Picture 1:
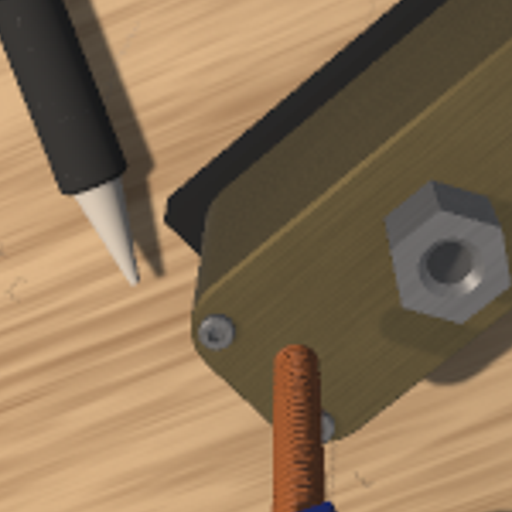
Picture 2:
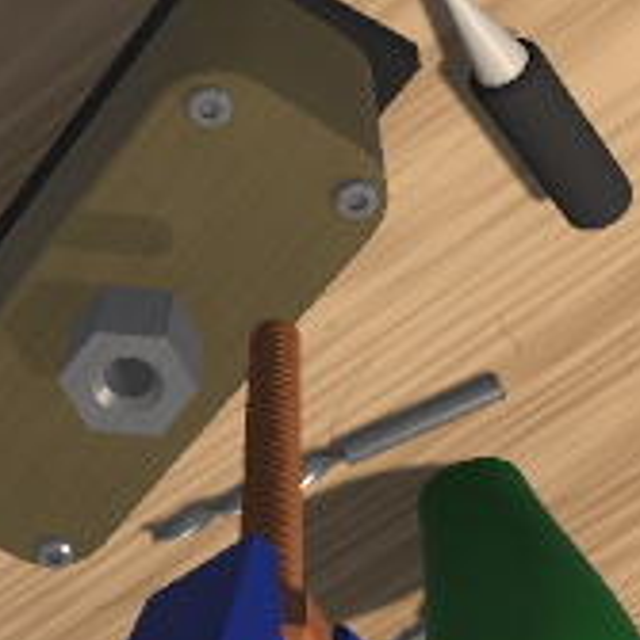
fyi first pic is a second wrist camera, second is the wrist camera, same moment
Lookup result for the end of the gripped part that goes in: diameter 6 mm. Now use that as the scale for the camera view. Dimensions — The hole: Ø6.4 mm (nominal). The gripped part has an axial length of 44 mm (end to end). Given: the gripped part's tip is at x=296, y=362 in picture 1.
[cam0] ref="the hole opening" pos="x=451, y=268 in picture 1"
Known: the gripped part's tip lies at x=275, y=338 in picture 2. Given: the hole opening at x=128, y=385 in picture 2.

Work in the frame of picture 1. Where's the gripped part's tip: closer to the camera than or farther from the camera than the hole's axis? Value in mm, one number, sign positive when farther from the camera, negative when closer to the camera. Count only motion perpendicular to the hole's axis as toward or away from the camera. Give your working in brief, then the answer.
Picture 1: tip at x=296, y=362, hole at x=451, y=268
Picture 2: tip at x=275, y=338, hole at x=128, y=385
Let g be the gap along the axis, d the offset away from picture 1's camera, and s the offset to the right in picture 1
s ≈ -22.3 mm
In picture 1 it looks 5.9 mm out along the axis: 0.49 g + 0.86 d + 0.13 s = 5.9
In picture 2 it looks -7.8 mm out along the axis: 0.64 g - 0.64 d + 0.43 s = -7.8
Solving: g = 8.3 mm, d = 5.5 mm
Final answer: +5.5
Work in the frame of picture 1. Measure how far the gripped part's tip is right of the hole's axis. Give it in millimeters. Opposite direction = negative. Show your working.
Tip at x=296, y=362, hole at x=451, y=268
Gap along the axis ≈ 8.1 mm
Pushed straight in, it lands at x=296, y=329
Its miss has a component of 162.9 px left
Scale that way ≈ 7.31 px/mm
Offset = 162.9 / 7.31 = 22.3 mm
Final answer: -22.3
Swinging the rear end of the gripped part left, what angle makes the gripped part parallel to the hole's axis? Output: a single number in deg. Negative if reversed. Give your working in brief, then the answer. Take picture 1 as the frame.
Tip at x=296, y=362
20 mm back along its center line: x=298, y=463
If it were straight, that would be at x=299, y=463
The difference has a component of 0.4 px left
At about 8.89 px/mm, that's 0.4 / 8.89 = 0.0 mm
Its rear end leans asin(0.0 / 20) = 0° that way
Final answer: 0
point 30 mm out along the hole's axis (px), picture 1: x=492, y=400
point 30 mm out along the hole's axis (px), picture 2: x=89, y=578
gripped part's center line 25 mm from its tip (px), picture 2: x=271, y=501
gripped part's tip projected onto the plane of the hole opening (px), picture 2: x=276, y=296
